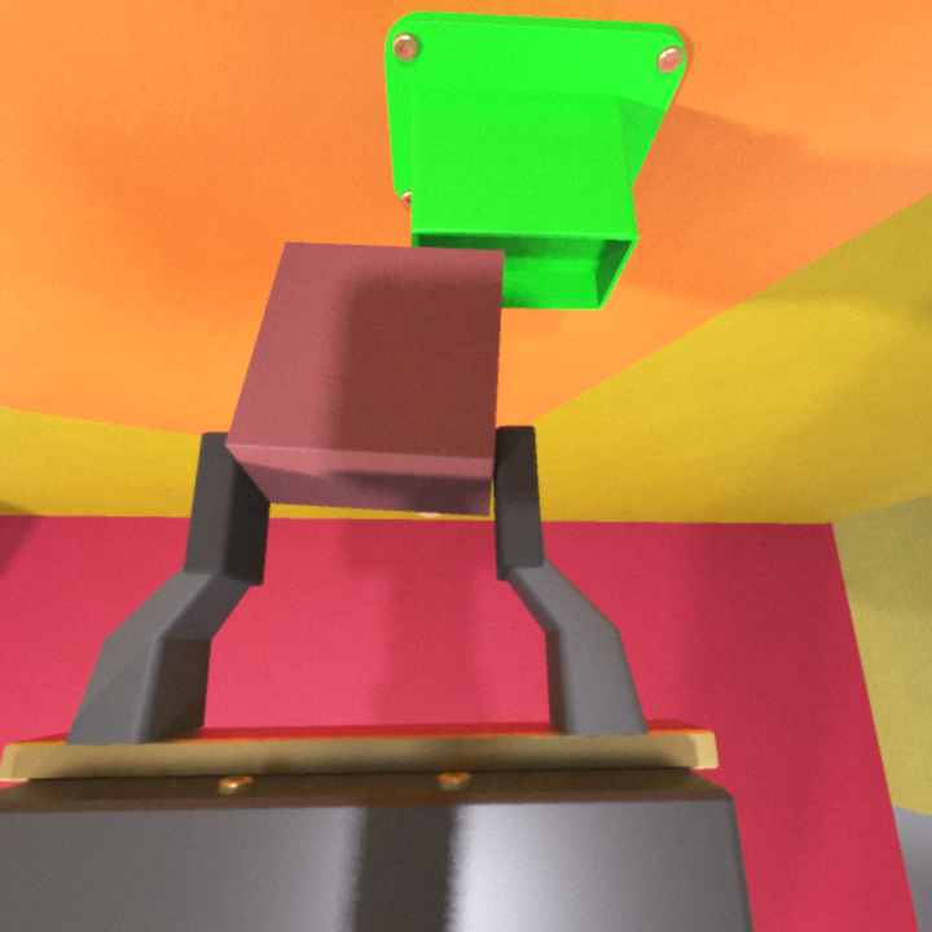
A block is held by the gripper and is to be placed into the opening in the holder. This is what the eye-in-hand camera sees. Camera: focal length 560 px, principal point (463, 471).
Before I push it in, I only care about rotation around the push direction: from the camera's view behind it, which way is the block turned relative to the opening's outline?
Counterclockwise

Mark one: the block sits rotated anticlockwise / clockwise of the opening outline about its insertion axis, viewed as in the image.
anticlockwise

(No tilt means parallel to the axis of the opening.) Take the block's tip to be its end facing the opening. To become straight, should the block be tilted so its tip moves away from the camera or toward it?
It should be tilted so its tip moves toward the camera.

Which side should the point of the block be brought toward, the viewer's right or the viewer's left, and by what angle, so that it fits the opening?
The viewer's left, 5°

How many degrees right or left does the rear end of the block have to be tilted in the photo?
5° right.

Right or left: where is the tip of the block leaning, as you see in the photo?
right

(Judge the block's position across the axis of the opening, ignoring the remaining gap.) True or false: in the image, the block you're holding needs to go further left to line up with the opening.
False

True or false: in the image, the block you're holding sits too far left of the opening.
True

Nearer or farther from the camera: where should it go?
farther

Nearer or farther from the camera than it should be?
nearer

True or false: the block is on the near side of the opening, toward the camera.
True
